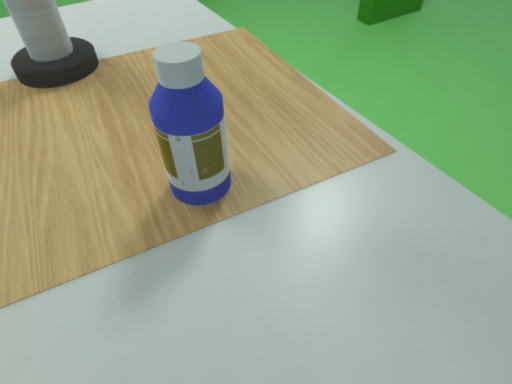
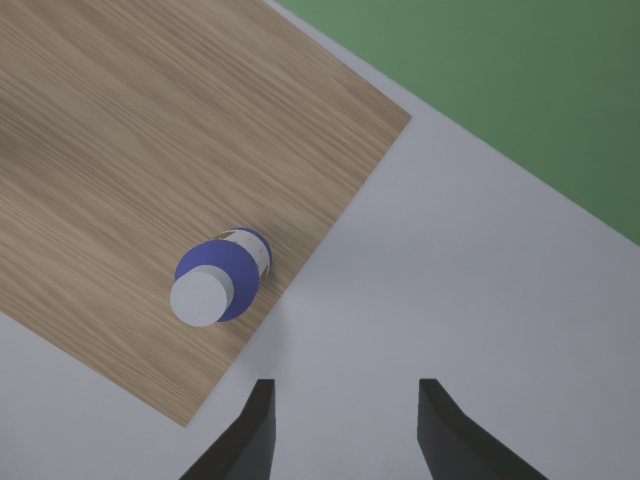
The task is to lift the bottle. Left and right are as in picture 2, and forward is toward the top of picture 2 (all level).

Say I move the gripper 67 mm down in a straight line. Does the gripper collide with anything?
No.
